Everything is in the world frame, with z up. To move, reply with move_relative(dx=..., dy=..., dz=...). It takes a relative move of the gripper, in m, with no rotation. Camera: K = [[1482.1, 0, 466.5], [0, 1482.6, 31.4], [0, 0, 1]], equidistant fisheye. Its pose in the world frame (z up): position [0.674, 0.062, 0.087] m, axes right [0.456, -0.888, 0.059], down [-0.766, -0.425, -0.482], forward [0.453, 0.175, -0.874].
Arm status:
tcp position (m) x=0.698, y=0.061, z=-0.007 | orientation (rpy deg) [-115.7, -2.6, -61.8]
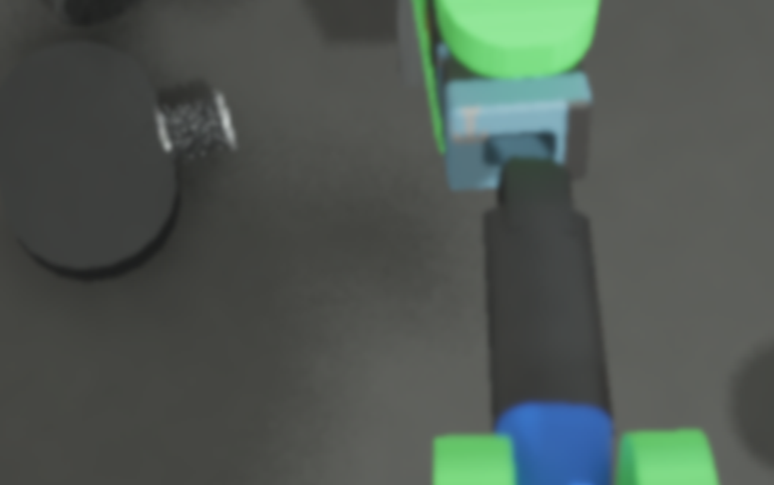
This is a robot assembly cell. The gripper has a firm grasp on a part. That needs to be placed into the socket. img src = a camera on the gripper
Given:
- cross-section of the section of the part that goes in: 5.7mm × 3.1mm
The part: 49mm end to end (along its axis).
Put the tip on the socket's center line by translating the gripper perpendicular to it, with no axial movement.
move_relative(dx=-0.001, dy=-0.001, dz=-0.004)

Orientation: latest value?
[-115.7, -2.6, -61.8]

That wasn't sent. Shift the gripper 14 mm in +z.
move_relative(dx=0.000, dy=0.000, dz=0.014)
